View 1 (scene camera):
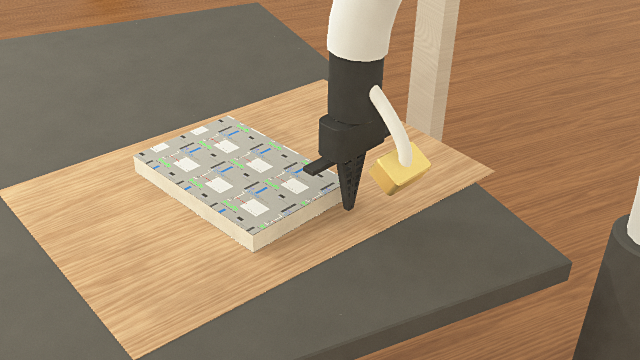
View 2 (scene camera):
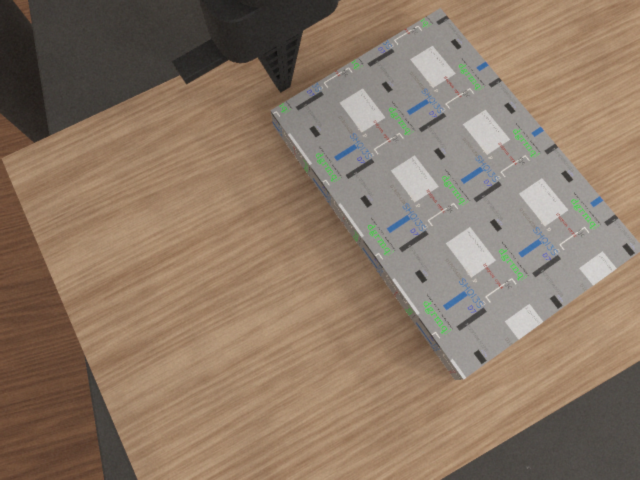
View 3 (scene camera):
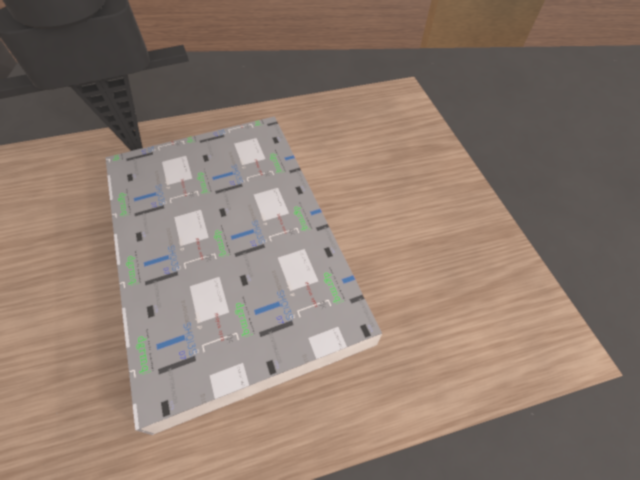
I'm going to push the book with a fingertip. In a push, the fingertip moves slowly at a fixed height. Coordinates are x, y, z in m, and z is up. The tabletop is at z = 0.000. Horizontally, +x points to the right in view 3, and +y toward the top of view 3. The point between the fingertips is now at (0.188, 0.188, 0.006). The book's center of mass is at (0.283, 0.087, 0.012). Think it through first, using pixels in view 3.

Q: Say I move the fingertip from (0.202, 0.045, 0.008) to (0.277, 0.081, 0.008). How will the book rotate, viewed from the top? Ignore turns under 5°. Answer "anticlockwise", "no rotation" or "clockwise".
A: Center of mass: (226, 241)
Path: (102, 294) to (217, 250)
Looking along the push, its line passes 0.002 m right of the center of mass.
That leaves almost no lever to turn it.
Answer: no rotation
